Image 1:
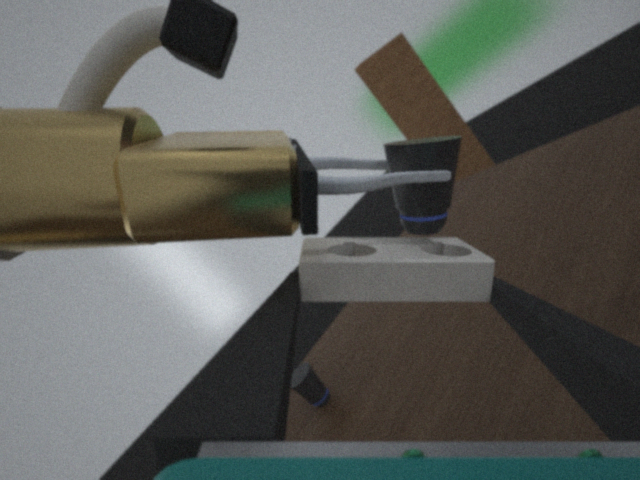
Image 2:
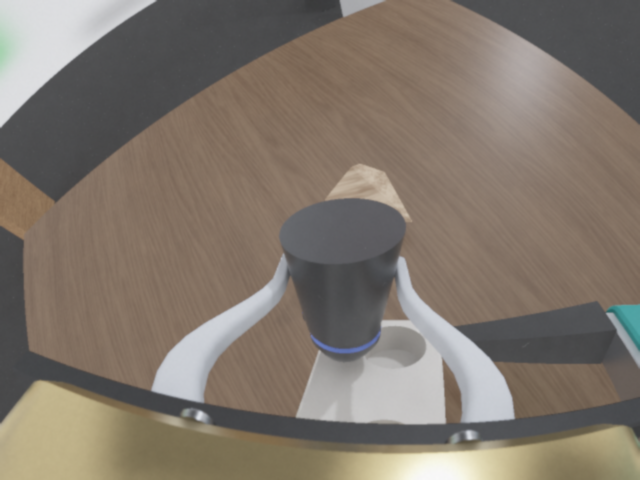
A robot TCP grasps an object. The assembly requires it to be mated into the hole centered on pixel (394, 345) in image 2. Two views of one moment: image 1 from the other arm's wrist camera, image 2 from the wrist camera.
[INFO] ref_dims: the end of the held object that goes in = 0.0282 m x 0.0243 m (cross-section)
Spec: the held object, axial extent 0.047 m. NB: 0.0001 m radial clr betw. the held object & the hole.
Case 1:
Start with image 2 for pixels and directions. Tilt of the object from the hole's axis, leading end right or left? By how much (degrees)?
4° left

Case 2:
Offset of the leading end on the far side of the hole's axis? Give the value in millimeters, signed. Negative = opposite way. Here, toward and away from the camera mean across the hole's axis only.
-4

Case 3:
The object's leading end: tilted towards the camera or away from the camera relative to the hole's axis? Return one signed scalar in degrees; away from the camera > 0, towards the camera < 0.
7

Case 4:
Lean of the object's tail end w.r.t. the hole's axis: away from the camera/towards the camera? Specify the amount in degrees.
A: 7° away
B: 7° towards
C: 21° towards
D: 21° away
B

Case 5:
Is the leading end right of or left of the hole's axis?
left

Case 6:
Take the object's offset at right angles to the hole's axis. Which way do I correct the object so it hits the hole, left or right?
right

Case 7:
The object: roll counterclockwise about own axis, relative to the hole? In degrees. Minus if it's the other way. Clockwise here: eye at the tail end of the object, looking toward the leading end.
-24

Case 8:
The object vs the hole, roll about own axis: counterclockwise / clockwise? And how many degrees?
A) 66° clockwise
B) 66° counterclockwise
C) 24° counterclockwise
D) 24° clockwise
D
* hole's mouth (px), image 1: (445, 249)
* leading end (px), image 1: (423, 229)
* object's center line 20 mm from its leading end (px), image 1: (422, 193)
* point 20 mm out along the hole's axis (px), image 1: (449, 209)
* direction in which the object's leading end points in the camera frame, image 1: [0.12, 0.94, 0.31]
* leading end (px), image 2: (345, 342)
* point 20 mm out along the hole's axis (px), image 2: (394, 301)
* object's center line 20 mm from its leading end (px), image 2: (344, 300)
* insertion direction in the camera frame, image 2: [0.11, 0.91, 0.40]
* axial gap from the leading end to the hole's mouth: 7 mm
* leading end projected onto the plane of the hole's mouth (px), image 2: (346, 355)
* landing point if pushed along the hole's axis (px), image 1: (422, 241)
